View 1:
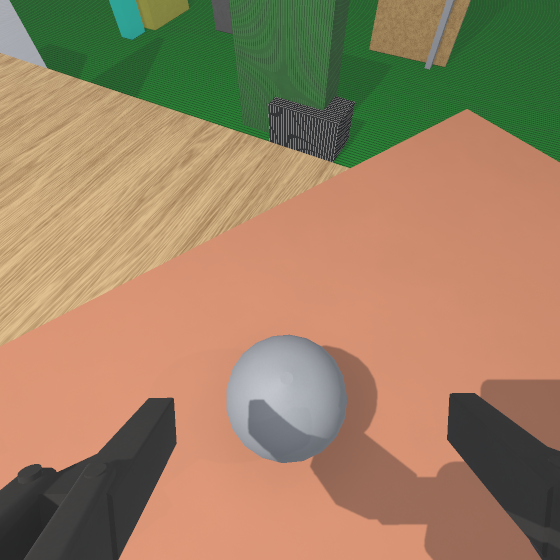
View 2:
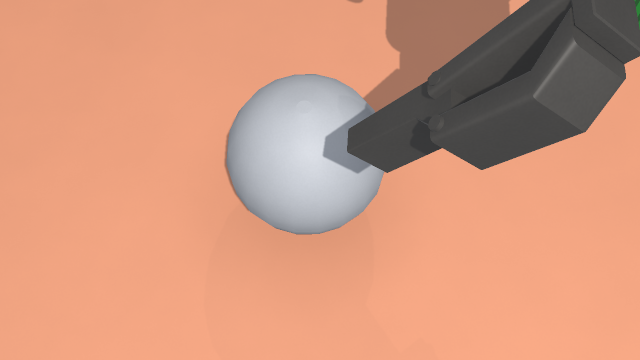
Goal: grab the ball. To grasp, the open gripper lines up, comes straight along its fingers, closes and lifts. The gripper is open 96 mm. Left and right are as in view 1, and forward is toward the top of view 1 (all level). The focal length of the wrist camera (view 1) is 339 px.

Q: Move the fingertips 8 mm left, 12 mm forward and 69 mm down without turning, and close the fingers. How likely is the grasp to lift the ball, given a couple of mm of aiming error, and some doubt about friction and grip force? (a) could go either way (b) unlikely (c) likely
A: c

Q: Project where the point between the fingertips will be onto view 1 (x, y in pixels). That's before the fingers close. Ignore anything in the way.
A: (286, 419)

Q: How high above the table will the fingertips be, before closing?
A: 38 mm

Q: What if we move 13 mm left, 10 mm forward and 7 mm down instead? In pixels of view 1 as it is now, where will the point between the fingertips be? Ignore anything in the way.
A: (274, 396)

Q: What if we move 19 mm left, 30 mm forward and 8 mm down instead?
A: (260, 348)

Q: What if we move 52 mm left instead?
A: (164, 419)

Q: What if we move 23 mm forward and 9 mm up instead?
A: (310, 348)
